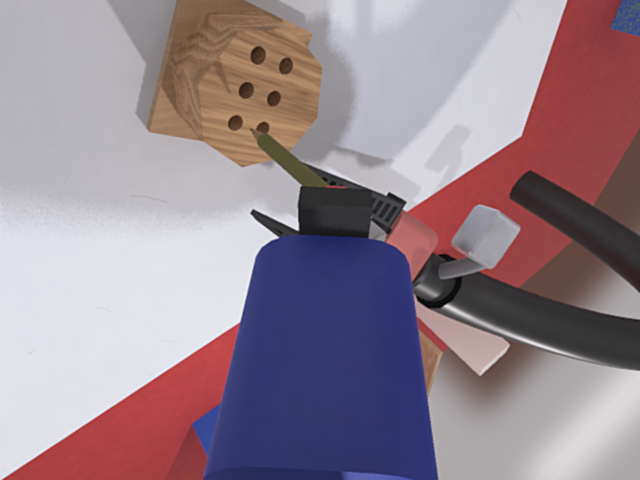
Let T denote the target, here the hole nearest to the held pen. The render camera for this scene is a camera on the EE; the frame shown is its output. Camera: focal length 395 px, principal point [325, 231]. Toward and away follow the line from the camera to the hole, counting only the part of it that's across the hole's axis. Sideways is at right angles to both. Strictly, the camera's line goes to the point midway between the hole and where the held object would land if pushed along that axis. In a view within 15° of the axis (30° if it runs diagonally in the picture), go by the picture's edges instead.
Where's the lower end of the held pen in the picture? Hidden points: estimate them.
[250, 128]
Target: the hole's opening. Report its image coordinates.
[235, 123]
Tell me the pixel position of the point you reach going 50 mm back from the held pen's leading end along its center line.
[303, 175]
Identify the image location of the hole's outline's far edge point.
[240, 127]
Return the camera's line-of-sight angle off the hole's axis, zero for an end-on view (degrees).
36°
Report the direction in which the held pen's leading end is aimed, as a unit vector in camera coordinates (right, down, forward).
[-0.59, -0.57, 0.57]
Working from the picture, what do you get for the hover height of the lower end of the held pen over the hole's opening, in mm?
9.2 mm
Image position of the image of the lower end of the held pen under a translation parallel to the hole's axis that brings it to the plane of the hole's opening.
[241, 121]
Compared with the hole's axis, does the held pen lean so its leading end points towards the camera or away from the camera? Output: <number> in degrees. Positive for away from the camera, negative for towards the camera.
0
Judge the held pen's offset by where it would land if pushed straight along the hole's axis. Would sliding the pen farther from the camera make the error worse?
Yes
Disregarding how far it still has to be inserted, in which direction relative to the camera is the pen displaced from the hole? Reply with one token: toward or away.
away
